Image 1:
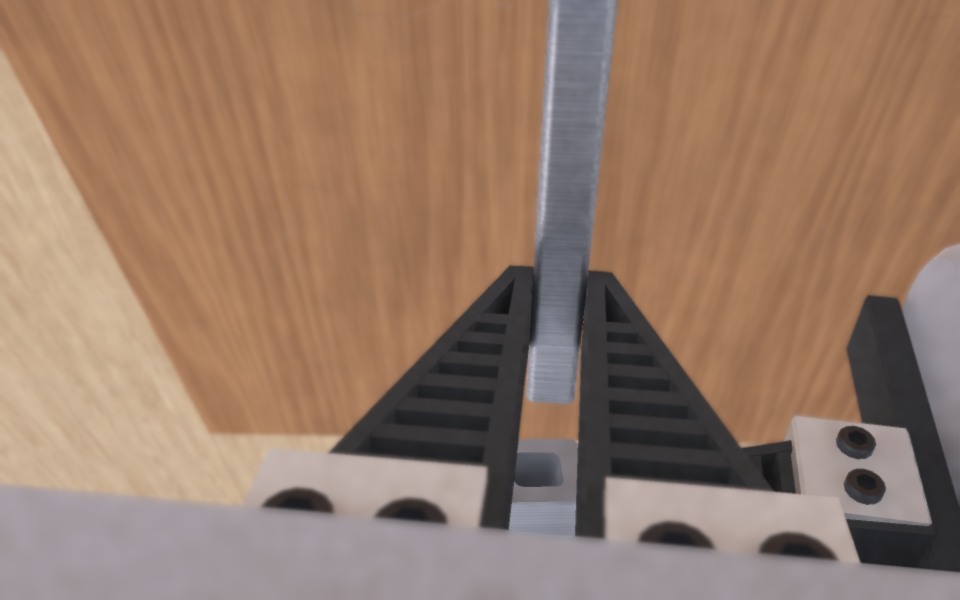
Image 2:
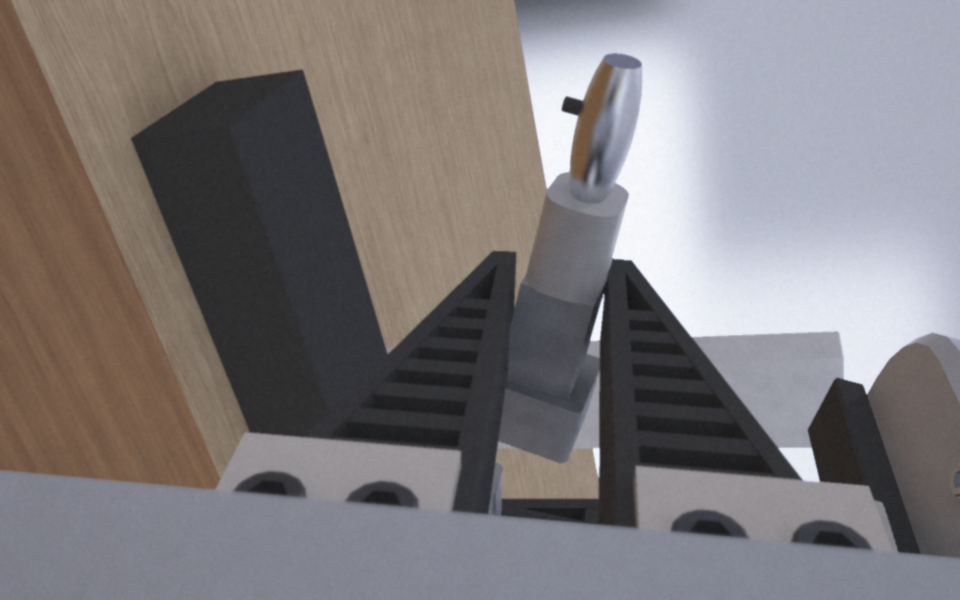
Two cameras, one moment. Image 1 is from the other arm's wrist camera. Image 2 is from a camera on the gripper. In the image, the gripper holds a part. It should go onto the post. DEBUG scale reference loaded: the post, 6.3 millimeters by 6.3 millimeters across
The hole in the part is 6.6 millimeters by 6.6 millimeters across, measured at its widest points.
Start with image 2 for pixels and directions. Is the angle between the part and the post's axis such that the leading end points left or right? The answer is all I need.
left
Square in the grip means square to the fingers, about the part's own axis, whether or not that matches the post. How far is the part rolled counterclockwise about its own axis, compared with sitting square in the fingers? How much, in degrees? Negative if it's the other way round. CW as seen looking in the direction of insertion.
-12.4
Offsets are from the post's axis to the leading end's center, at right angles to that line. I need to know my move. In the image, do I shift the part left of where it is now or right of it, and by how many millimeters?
Left of it, 6.6 mm
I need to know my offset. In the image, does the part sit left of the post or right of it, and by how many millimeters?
Right of it, 6.6 mm
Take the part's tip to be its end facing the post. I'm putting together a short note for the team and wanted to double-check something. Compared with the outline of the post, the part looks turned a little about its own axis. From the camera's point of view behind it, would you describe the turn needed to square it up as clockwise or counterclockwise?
Counterclockwise
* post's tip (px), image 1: (550, 385)
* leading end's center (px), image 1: (537, 469)
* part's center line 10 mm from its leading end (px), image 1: (531, 522)
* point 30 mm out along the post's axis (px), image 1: (539, 519)
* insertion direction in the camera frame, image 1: [0.00, -0.75, -0.66]
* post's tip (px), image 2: (476, 475)
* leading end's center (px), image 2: (529, 419)
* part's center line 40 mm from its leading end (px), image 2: (607, 120)
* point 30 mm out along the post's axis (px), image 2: (480, 277)
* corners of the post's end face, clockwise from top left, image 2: (458, 456), (504, 463), (495, 496), (447, 488)
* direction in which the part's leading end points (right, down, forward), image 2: [-0.17, 0.84, 0.51]
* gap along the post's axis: 0.0096 m
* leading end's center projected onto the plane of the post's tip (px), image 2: (526, 477)
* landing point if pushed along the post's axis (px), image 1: (540, 421)
